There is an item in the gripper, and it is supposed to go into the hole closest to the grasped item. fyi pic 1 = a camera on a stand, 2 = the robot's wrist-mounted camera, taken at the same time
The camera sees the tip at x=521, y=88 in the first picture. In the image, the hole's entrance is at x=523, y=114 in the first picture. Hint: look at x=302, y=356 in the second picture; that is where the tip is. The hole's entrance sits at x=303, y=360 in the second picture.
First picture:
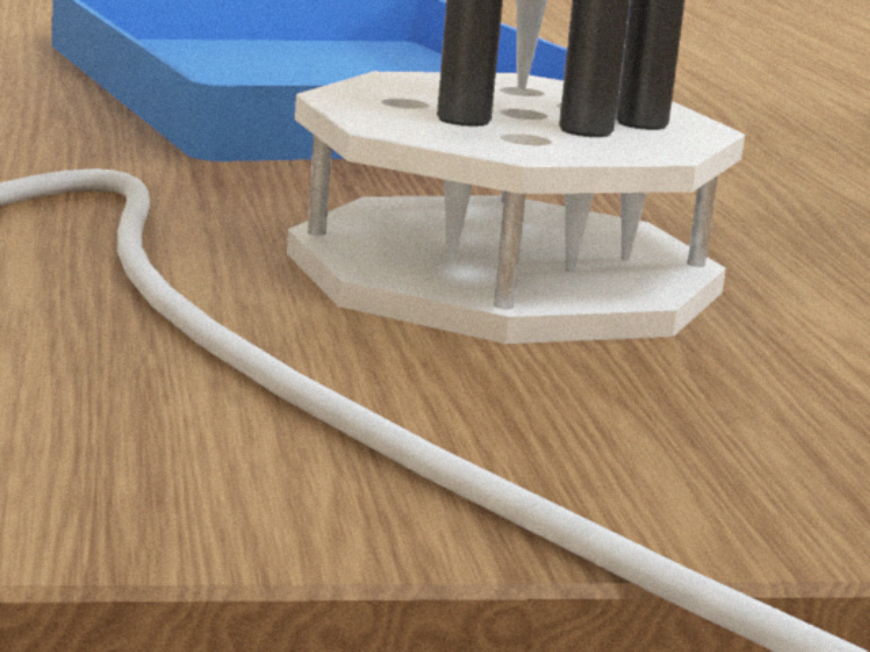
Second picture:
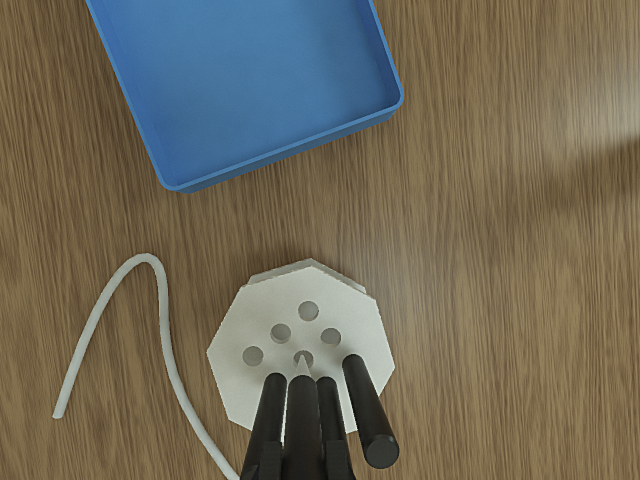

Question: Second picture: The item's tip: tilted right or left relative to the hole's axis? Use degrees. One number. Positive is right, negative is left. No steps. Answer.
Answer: -1
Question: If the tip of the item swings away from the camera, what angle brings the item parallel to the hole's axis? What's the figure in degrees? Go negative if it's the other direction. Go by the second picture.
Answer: -1
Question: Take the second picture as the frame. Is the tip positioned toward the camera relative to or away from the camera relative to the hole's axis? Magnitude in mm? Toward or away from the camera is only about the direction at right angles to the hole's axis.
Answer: Toward, 4.8 mm
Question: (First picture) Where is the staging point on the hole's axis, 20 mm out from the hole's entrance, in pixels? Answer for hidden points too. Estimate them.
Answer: x=531, y=38
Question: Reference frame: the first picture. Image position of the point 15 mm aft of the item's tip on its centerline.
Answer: x=527, y=31
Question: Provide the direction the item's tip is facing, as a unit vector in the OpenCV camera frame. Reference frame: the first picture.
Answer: [-0.10, 0.95, 0.30]
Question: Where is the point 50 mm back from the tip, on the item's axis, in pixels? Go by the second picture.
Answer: x=302, y=403
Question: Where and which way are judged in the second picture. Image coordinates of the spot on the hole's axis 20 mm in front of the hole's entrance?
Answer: x=303, y=375
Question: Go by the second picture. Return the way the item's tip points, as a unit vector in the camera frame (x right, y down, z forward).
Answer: [-0.06, -0.05, 1.00]
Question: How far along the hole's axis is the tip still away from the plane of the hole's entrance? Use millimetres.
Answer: 5.8 mm
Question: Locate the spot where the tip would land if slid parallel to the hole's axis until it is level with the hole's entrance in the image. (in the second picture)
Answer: x=302, y=352
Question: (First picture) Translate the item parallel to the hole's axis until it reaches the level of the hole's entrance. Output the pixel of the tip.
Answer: x=519, y=110
